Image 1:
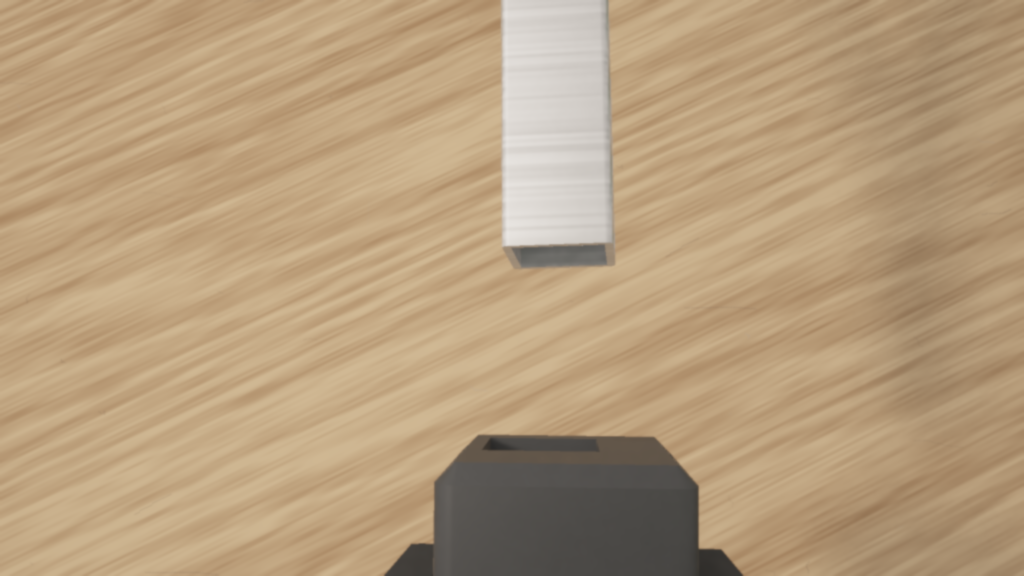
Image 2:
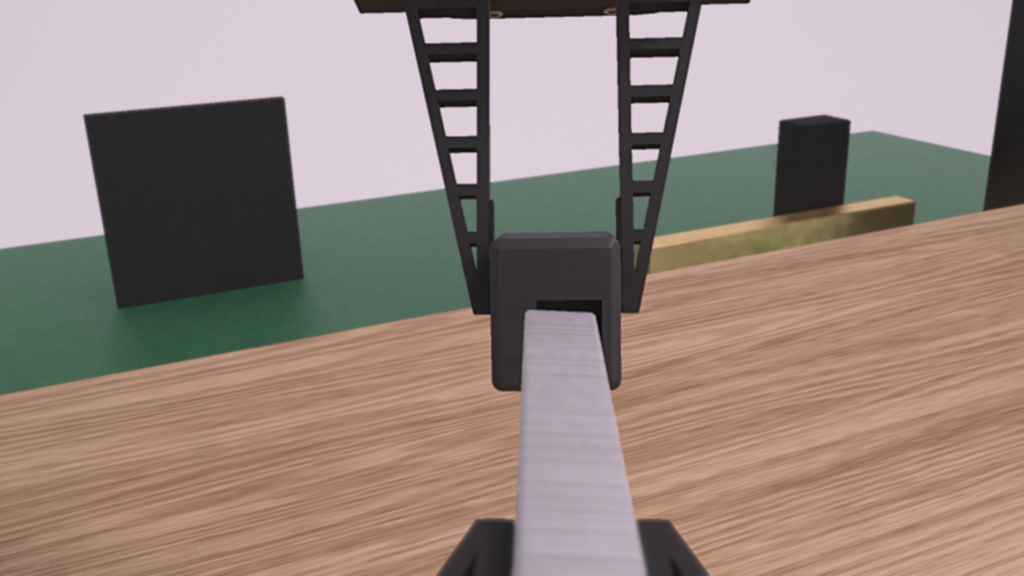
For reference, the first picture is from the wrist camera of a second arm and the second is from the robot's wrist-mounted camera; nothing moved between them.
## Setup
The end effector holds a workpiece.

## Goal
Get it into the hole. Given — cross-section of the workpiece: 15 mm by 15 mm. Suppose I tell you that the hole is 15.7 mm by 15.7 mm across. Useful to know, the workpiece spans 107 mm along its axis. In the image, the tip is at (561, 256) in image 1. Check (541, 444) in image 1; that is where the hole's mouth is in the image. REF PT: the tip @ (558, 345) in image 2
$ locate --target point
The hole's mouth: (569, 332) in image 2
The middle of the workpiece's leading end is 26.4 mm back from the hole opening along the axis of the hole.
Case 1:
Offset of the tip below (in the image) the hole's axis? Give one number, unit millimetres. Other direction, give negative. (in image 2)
-1.3
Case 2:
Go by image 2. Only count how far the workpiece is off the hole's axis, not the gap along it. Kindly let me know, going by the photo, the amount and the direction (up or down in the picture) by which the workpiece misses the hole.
Up, 1.3 mm
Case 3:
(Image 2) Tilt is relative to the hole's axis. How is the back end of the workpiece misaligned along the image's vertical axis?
Tilted down
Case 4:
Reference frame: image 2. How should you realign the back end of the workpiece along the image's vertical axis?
Tilt it up
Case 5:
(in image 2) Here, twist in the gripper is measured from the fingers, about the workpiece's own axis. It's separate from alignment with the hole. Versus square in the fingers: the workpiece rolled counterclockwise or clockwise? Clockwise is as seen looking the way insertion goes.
clockwise
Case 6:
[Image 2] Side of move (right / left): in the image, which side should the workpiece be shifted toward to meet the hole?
Right
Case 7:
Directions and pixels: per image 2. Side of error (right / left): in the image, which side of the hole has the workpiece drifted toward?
Left
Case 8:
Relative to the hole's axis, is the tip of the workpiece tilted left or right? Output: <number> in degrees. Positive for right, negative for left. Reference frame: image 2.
-1
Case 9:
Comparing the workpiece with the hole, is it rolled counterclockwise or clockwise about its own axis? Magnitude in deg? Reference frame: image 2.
4 deg clockwise
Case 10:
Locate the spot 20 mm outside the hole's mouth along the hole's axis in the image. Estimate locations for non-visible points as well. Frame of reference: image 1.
(542, 302)
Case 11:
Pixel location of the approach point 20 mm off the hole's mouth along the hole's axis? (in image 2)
(570, 346)
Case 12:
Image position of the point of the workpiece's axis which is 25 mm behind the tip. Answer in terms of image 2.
(561, 385)
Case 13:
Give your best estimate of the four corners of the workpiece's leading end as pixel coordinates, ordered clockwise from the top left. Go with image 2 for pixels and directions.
(525, 309), (595, 313), (591, 379), (522, 376)
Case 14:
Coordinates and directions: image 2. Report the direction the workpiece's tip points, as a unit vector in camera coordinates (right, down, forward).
[0.02, -0.26, 0.97]
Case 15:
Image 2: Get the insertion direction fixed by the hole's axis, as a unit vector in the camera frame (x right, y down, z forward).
[0.05, -0.11, 0.99]
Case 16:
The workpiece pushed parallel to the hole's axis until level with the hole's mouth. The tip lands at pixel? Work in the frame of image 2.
(558, 327)
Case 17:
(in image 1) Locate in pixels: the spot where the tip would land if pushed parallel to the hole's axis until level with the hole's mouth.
(559, 445)
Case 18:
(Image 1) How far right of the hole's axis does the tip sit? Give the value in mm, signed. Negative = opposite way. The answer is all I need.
+2.5
